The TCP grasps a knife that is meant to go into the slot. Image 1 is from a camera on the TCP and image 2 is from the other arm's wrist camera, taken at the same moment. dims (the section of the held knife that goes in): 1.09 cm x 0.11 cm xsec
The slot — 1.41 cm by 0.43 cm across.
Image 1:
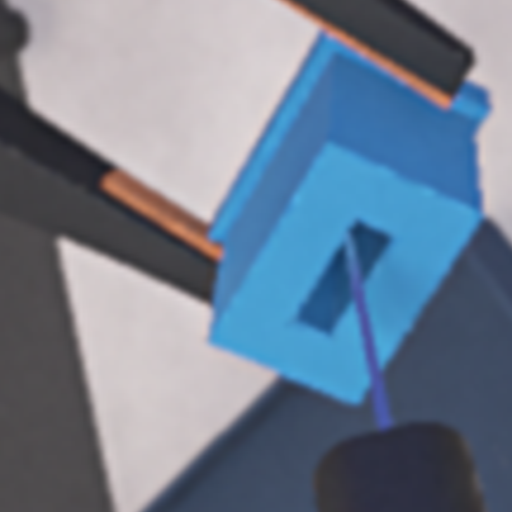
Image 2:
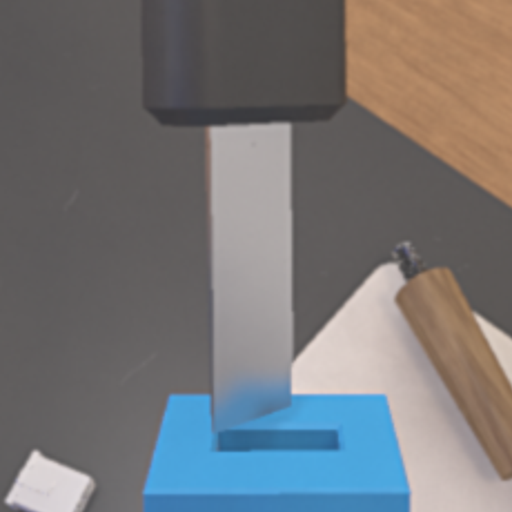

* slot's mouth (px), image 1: (343, 282)
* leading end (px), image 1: (355, 273)
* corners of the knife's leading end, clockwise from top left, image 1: (344, 231), (349, 230), (366, 313), (361, 315)
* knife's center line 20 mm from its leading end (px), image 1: (380, 403)
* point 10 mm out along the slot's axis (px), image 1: (340, 339)
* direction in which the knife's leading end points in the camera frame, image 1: [-0.22, -0.53, 0.82]
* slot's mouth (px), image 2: (278, 436)
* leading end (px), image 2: (253, 418)
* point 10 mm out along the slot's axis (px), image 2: (278, 356)
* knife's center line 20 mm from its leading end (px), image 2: (250, 246)
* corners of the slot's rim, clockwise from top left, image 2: (218, 425), (337, 424), (340, 447), (215, 448)
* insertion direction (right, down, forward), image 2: [-0.01, 0.98, 0.18]
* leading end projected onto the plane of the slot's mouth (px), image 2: (253, 436)
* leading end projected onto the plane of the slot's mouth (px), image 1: (355, 261)

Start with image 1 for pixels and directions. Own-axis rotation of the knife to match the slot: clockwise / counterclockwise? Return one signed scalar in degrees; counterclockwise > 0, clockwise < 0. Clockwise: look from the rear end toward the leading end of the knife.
-37.1

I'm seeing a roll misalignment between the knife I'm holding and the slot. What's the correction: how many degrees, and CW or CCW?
37.1° CW

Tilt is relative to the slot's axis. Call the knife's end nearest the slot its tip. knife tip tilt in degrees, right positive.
-7.9

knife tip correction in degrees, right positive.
7.9

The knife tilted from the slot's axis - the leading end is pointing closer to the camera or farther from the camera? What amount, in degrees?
2.6° closer

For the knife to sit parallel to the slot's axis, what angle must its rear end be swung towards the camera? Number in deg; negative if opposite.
2.6

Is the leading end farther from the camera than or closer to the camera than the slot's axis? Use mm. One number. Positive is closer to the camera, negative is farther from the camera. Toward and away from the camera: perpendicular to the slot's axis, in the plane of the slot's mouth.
2.6

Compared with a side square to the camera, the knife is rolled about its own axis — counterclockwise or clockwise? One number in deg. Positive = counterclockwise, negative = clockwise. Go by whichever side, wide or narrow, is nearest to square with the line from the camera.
0.4

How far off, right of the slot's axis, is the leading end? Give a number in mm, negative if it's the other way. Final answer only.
1.2

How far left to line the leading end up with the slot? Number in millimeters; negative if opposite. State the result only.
1.2

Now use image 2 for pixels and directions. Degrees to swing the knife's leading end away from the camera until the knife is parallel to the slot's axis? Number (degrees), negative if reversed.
8.3

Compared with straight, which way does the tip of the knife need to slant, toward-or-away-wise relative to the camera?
Away from the camera
